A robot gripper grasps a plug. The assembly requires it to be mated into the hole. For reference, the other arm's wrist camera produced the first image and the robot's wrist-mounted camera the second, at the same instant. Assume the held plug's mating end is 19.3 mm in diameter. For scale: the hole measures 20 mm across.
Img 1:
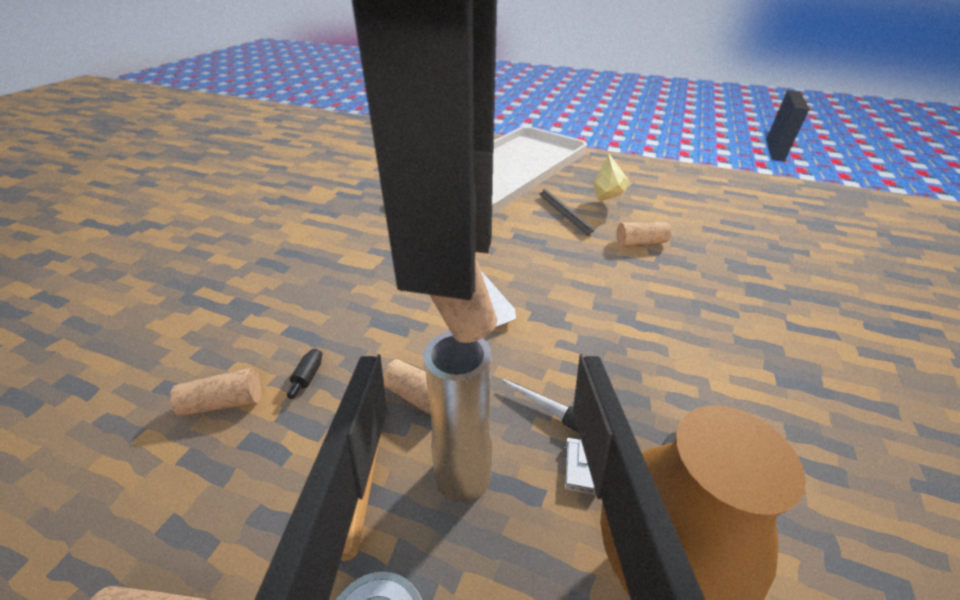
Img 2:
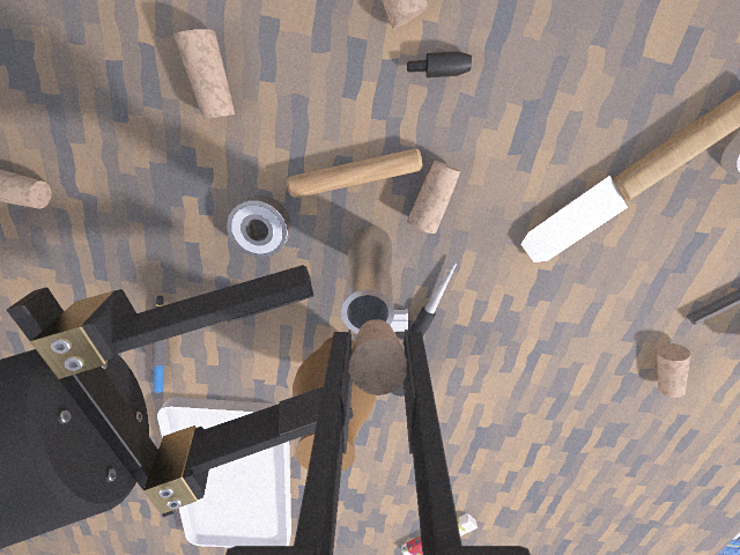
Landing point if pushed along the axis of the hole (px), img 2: (376, 323)
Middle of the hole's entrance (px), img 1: (457, 354)
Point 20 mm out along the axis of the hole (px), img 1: (455, 315)
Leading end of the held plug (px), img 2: (376, 338)
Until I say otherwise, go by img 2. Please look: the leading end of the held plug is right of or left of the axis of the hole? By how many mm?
Right, 4 mm
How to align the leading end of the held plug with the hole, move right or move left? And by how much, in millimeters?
Left, 4 mm
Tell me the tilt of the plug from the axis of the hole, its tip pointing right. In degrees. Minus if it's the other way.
-1
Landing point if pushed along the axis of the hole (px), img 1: (475, 348)
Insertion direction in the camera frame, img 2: [0.00, -0.45, 0.89]
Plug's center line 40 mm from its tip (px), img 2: (378, 367)
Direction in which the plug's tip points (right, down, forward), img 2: [-0.02, -0.11, 0.99]
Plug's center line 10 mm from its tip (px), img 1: (465, 304)
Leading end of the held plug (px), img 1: (474, 325)
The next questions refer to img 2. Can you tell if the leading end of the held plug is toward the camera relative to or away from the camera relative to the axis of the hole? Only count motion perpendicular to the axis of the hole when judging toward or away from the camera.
Away
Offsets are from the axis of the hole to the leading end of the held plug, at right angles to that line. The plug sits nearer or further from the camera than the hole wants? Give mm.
Further, 6 mm.
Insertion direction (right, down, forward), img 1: [0.00, 0.76, 0.65]
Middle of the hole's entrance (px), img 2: (367, 313)
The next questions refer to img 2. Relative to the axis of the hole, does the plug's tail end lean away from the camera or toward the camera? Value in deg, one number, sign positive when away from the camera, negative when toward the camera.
-20
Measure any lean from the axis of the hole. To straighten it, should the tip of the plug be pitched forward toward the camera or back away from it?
The tip should be pitched forward toward the camera.
